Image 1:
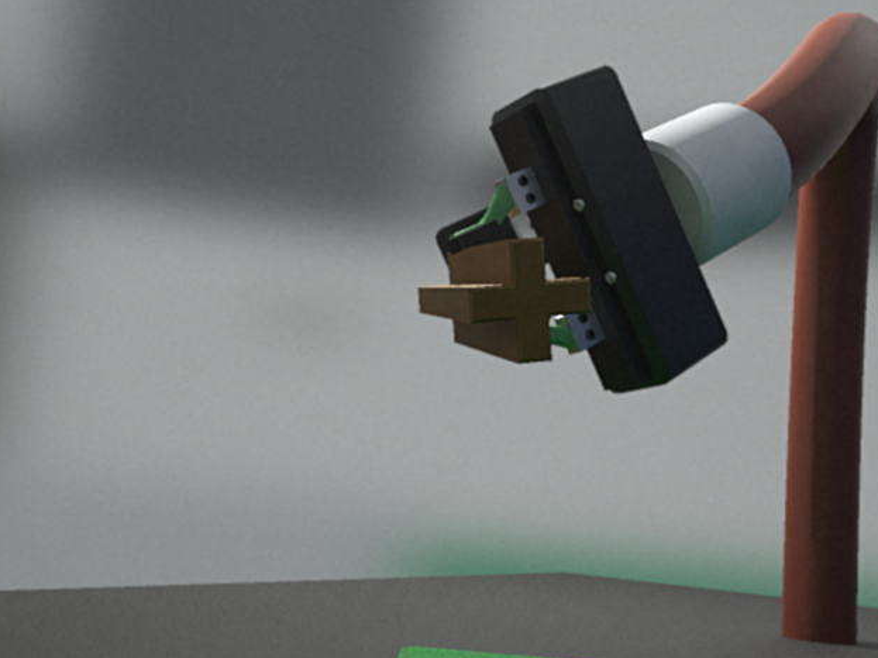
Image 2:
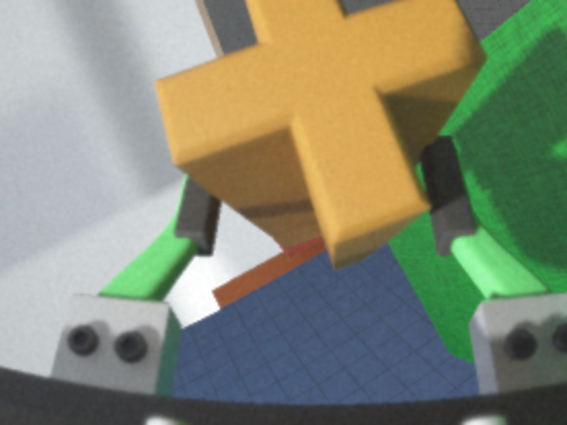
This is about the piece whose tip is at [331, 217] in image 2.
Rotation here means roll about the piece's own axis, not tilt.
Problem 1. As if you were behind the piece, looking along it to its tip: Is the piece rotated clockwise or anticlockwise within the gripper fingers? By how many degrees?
19° anticlockwise
